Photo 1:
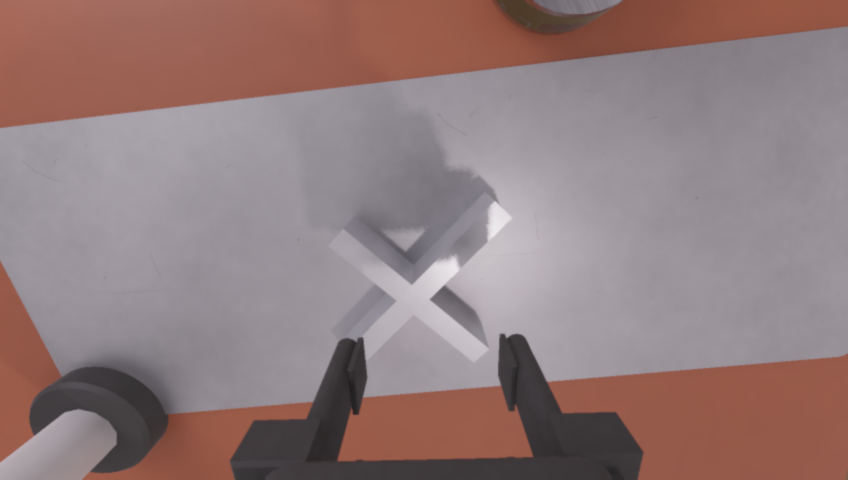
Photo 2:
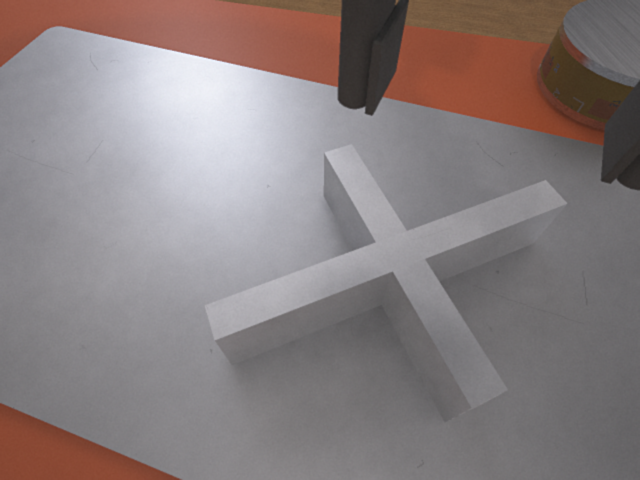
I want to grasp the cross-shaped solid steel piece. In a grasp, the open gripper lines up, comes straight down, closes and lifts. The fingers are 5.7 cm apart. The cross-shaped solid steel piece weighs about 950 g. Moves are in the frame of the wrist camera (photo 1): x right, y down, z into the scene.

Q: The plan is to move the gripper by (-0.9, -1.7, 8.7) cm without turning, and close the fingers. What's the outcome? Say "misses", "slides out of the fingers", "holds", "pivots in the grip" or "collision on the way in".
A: holds
